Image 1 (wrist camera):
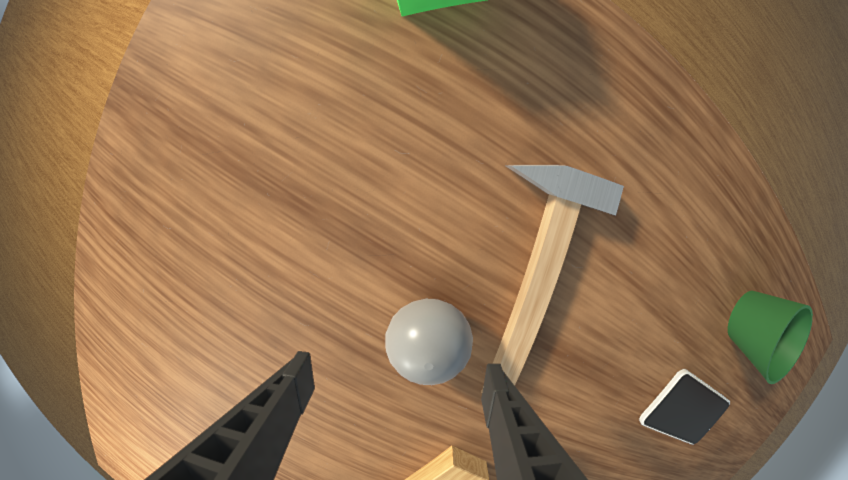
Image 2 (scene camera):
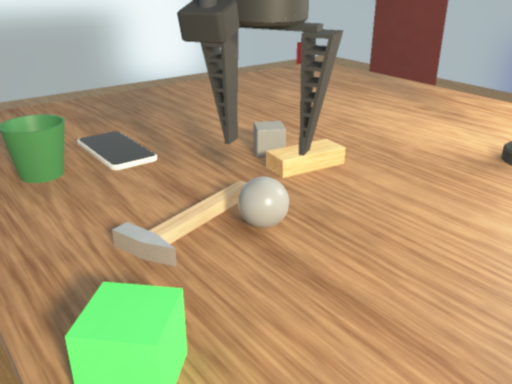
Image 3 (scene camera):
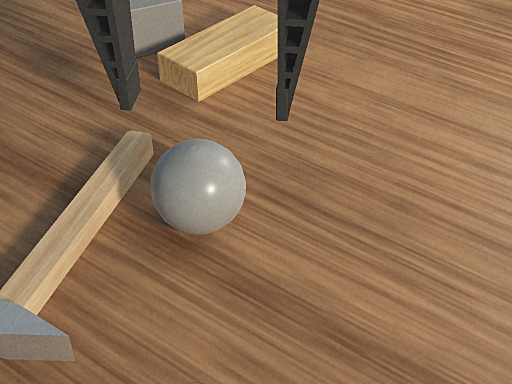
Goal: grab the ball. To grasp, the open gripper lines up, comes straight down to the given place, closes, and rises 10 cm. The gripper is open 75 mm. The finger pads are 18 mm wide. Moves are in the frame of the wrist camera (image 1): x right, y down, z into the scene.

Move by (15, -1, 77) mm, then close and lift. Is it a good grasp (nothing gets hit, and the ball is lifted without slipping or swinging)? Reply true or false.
true

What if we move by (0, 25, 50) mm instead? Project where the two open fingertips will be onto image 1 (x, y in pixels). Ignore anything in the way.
(341, 379) and (467, 387)

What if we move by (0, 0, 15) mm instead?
(322, 359) and (478, 369)

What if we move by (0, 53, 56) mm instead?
(347, 414) and (464, 421)

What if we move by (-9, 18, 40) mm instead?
(321, 374) and (453, 384)

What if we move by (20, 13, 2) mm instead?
(359, 398) and (524, 402)

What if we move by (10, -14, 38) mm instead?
(351, 322) and (491, 329)

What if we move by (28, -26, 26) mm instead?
(381, 306) and (531, 311)
